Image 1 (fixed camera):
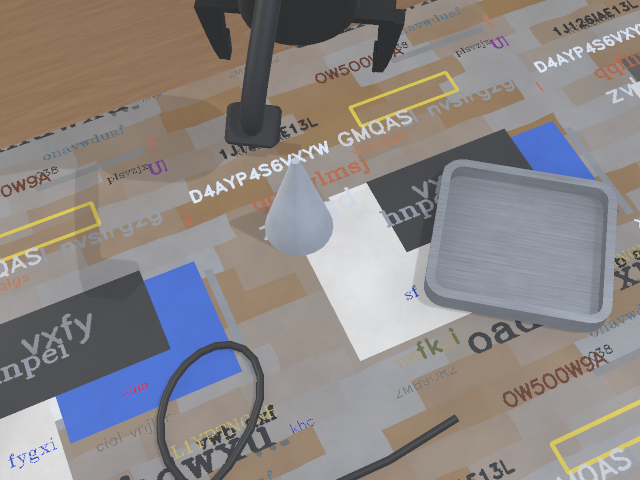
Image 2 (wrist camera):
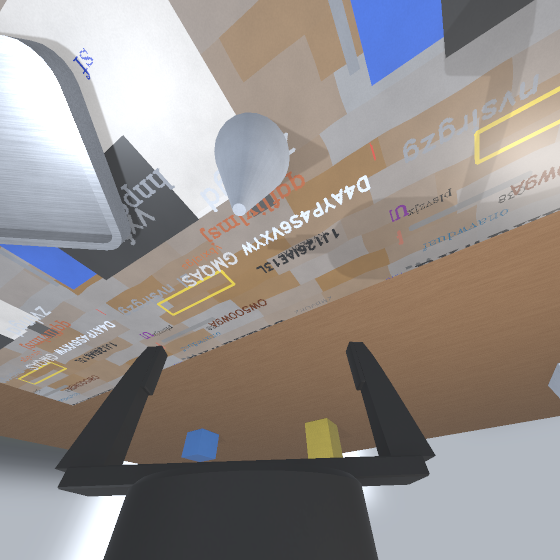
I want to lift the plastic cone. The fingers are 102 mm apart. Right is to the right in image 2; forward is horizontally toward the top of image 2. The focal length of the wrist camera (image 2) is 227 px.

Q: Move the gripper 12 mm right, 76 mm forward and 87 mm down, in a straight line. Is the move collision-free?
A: No

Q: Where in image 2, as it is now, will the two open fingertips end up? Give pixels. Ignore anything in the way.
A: (194, 160) and (354, 160)

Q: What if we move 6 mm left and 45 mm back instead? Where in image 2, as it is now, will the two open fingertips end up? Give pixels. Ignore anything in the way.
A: (178, 387) and (325, 383)

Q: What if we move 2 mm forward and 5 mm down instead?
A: (167, 340) and (345, 336)
